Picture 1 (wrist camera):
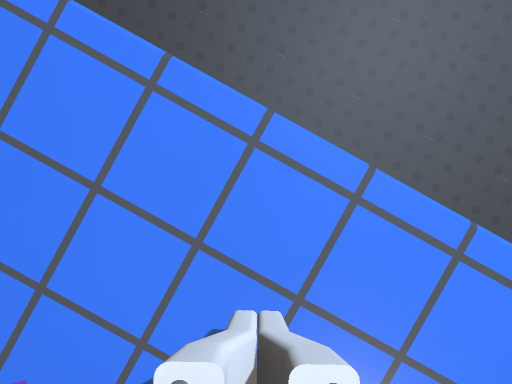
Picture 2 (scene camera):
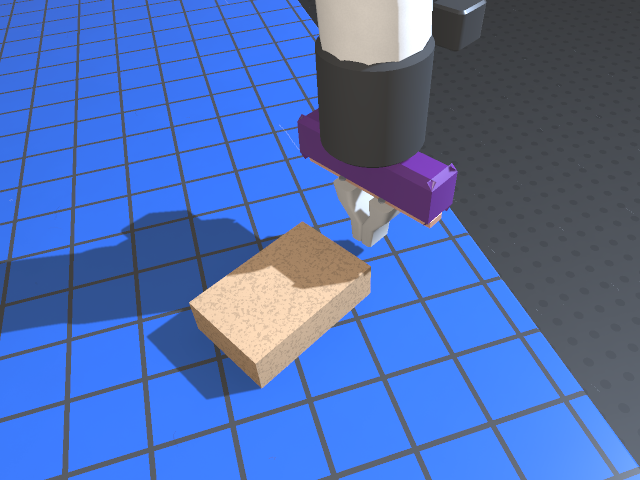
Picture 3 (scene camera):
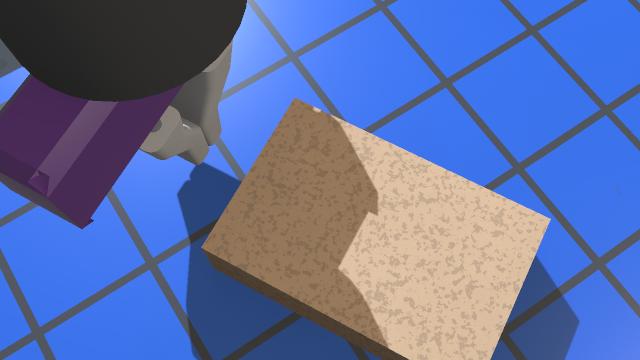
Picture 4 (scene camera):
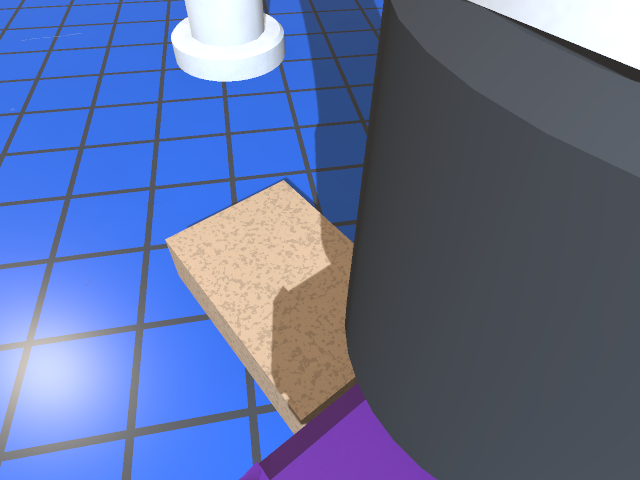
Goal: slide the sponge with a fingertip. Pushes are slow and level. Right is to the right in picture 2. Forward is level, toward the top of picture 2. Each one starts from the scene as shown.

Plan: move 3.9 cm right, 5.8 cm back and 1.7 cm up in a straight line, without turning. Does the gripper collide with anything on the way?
No

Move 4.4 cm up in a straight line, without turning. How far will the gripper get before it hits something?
All the way

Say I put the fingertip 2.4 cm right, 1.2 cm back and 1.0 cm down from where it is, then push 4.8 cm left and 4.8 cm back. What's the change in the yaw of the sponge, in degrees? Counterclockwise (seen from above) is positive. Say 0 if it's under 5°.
-14
